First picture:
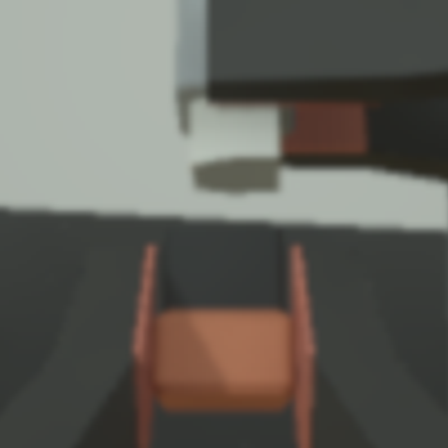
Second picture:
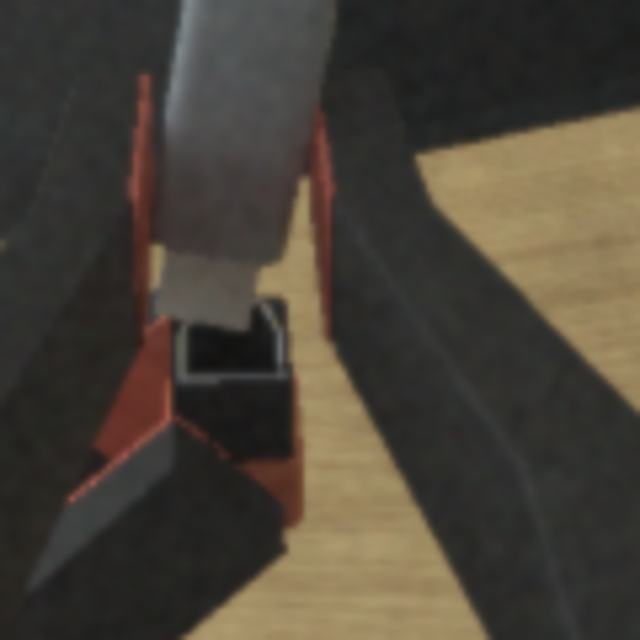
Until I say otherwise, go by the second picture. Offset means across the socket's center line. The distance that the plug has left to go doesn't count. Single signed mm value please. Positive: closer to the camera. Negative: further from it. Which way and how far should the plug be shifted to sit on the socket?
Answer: -1.8
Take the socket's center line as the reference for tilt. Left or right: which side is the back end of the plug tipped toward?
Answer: Right
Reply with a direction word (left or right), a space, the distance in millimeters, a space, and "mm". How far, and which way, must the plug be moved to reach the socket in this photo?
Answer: right 3.3 mm
